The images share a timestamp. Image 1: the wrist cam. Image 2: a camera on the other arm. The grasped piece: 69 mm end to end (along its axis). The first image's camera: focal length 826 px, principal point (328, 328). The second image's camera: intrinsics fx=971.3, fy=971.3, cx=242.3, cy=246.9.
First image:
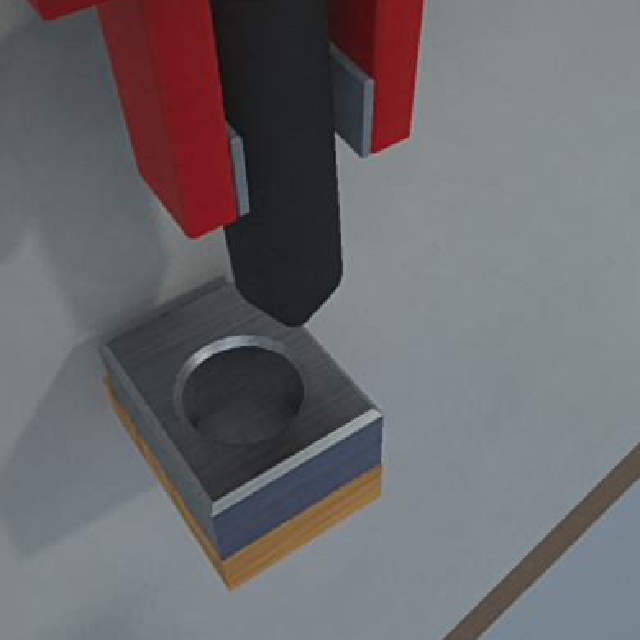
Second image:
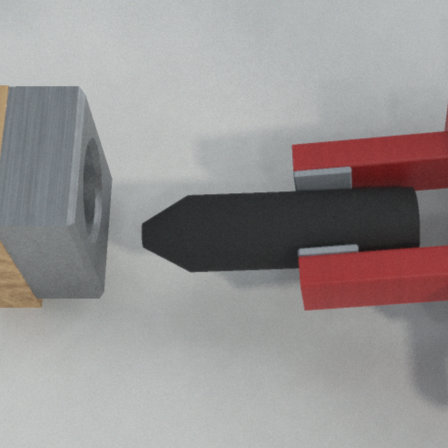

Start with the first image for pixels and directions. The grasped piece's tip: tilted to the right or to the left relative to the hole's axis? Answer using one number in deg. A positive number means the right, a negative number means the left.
2

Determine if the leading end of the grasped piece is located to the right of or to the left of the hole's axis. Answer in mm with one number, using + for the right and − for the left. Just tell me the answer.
12

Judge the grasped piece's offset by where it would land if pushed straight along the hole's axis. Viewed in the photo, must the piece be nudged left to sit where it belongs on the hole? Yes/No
Yes

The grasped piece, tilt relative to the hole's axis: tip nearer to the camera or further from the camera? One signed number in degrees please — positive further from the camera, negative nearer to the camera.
1

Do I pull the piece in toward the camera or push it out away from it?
Pull it in toward the camera, 6 mm.

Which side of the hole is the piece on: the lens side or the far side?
the far side
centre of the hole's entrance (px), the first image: (242, 388)
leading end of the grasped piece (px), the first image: (294, 314)
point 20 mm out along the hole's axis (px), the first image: (231, 321)
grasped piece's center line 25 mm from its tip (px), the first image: (281, 217)
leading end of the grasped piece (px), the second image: (142, 235)
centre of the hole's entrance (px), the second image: (93, 190)
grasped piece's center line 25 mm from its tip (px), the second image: (241, 231)
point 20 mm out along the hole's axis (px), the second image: (169, 190)
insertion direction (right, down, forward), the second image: [-1.00, 0.00, 0.03]
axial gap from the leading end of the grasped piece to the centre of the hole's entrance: 14 mm
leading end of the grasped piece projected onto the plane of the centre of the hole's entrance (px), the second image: (89, 235)
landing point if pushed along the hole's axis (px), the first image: (297, 359)
